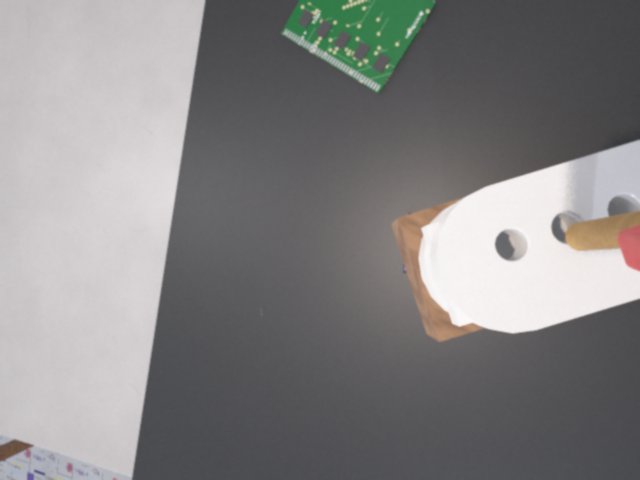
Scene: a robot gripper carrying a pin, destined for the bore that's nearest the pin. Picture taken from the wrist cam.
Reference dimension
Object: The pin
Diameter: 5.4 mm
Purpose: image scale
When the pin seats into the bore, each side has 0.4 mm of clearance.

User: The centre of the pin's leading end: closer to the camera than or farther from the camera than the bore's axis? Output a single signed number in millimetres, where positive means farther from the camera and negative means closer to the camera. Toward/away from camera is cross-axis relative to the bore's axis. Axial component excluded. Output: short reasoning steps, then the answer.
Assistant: Tip at (580, 236), bore at (568, 227)
Gap along the axis ≈ 1.5 mm
Pushed straight in, it lands at (575, 237)
Its miss has a component of 5.0 px farther from the camera
Scale that way ≈ 5.32 px/mm
Offset = 5.0 / 5.32 = 0.9 mm
Final answer: 0.9

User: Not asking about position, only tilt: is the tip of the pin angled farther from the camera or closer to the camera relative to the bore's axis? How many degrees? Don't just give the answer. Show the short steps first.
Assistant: If it were straight, the pin would be seen about 27° from end-on
It's seen about 28° from end-on
Its rear end leans 28 - 27 = 1° farther from the camera, so its tip points closer to the camera
Final answer: closer, 1°
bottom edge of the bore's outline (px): (572, 243)
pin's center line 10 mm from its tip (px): (611, 232)
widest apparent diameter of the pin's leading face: 30 px
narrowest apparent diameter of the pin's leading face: 28 px
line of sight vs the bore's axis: 27°
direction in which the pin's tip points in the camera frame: [0.03, 0.08, 1.00]
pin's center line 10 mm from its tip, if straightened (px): (611, 231)
